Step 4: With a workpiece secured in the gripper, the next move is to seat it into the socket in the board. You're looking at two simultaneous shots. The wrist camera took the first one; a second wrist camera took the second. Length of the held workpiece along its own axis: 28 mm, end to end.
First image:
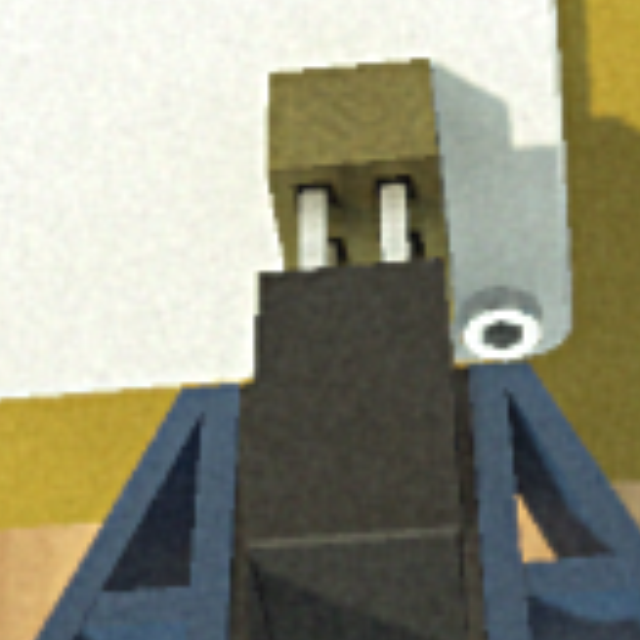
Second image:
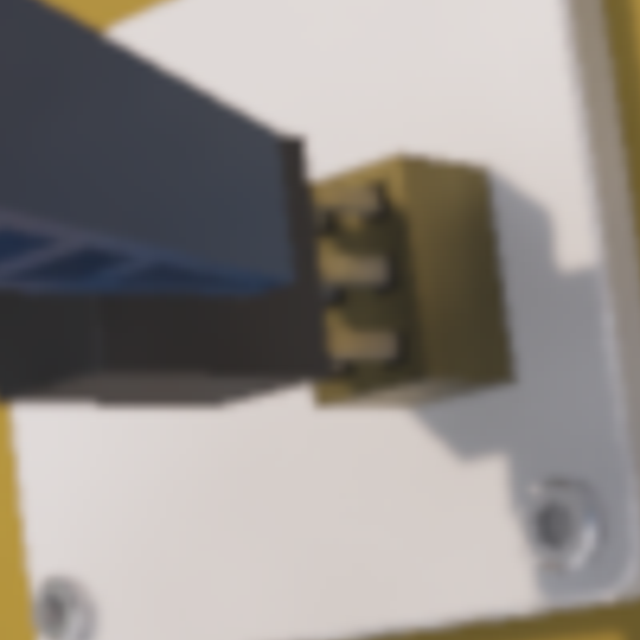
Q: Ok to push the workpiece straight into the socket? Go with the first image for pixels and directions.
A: Yes. It's lined up and straight, so guide it straight in.
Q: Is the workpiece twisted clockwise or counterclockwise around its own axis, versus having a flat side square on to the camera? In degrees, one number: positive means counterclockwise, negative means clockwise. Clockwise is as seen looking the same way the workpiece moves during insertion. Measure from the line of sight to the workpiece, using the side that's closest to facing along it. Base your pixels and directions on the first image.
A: 5.4
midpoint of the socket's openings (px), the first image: (363, 249)
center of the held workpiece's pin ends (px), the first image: (362, 251)
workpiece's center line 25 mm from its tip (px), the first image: (368, 576)
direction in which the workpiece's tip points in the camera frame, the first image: [-0.01, -0.62, 0.78]
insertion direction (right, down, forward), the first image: [-0.01, -0.63, 0.78]
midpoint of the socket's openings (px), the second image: (355, 281)
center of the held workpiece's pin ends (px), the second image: (352, 281)
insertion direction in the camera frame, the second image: [0.63, 0.02, 0.78]
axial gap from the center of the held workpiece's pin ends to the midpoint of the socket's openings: 0 mm
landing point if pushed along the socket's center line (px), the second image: (354, 281)
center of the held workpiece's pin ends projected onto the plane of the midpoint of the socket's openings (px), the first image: (362, 249)
